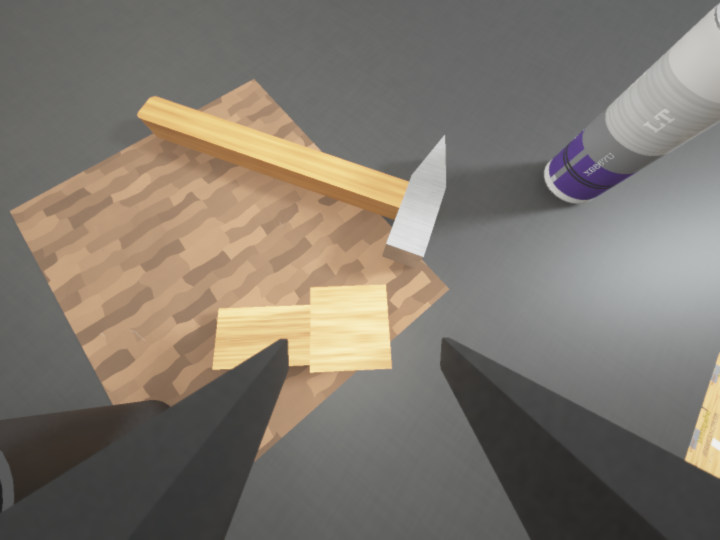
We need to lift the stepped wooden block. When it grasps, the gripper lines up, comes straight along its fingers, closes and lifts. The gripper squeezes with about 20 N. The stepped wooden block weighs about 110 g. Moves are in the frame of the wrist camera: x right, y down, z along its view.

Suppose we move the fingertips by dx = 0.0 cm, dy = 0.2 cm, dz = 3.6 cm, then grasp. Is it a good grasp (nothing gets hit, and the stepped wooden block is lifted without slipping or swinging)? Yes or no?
Yes
